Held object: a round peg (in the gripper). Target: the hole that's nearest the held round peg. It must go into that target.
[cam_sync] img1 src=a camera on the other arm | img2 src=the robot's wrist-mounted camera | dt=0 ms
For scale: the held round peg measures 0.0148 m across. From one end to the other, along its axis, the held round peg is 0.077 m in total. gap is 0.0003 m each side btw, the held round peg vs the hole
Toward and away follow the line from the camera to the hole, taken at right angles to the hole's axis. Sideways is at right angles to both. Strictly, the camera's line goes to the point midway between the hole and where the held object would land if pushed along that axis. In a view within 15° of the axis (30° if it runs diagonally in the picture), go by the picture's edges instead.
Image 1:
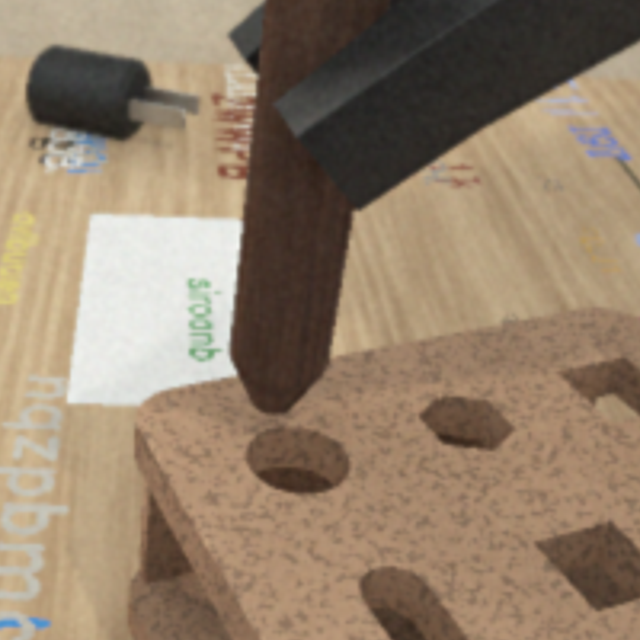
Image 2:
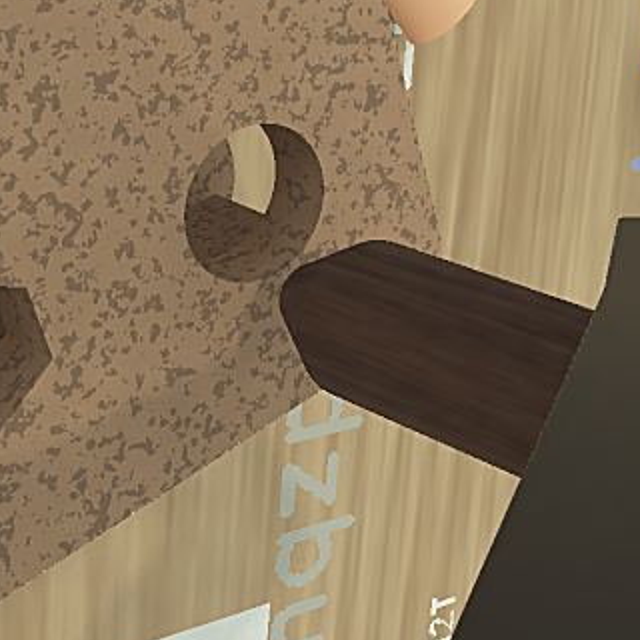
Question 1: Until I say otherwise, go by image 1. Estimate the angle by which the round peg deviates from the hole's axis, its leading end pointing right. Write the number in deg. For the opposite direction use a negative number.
-1
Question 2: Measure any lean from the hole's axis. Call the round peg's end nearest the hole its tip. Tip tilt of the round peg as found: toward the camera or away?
As found, the tip is tilted 2° away from the camera.
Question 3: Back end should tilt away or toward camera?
away
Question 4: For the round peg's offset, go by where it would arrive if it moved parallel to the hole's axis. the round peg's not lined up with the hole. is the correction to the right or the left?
to the right
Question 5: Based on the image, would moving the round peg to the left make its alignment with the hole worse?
Yes
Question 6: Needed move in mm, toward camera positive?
7.7 mm
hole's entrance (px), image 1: (297, 459)
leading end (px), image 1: (272, 401)
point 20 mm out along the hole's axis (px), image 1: (312, 346)
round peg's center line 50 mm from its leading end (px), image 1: (313, 96)
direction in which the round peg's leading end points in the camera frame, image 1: [-0.04, 0.83, 0.55]
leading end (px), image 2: (307, 295)
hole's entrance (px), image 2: (256, 203)
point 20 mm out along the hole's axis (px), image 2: (394, 259)
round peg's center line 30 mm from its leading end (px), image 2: (524, 380)
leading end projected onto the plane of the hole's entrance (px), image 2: (281, 284)
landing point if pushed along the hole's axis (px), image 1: (270, 423)
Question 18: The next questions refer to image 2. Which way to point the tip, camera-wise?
Toward the camera.
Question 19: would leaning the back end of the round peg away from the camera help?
yes
